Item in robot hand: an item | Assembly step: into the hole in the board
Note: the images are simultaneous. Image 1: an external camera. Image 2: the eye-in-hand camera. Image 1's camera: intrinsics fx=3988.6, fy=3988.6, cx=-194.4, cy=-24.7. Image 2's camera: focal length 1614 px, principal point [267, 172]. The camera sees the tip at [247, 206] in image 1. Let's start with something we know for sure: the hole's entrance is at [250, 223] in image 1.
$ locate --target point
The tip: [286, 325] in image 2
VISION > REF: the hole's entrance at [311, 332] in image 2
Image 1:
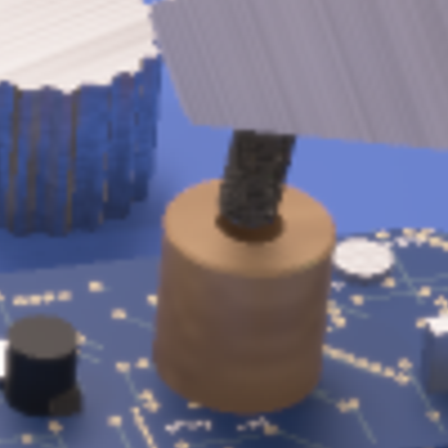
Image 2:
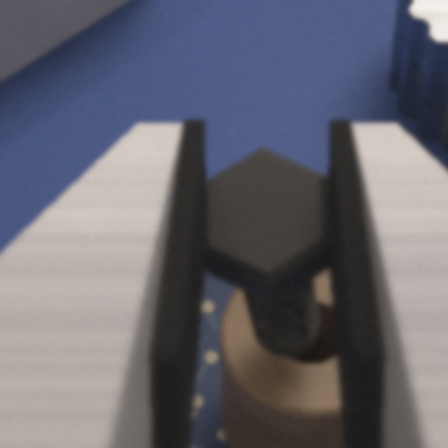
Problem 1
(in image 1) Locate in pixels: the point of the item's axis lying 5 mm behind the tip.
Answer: [256, 169]
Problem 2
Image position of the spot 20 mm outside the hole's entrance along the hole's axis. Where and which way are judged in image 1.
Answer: [267, 45]
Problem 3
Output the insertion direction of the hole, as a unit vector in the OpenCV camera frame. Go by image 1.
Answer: [-0.02, 0.85, 0.53]
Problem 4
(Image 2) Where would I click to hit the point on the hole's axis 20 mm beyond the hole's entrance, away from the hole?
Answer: [320, 208]
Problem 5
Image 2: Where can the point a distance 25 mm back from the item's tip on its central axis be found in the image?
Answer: [266, 222]
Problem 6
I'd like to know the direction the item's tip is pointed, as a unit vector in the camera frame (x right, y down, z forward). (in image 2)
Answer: [0.07, 0.39, 0.92]
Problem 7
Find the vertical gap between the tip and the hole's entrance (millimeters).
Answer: 4 mm
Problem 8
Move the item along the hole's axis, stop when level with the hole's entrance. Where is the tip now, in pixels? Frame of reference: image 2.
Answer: [285, 347]
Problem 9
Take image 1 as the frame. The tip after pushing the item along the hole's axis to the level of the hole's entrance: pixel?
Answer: [244, 239]
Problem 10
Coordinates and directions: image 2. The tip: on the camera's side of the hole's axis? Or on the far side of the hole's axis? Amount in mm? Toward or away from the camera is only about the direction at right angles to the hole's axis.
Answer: camera's side, 2 mm
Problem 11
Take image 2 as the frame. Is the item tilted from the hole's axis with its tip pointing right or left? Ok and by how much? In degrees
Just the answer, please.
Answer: right, 4°
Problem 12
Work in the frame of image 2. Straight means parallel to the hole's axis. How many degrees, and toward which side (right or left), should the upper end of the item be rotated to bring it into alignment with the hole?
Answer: 4° to the right
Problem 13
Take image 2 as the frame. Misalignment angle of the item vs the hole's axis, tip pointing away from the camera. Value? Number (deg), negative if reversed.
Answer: 12
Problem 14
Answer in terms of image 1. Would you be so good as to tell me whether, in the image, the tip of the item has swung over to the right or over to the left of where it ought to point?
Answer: It has swung 5° over to the left.
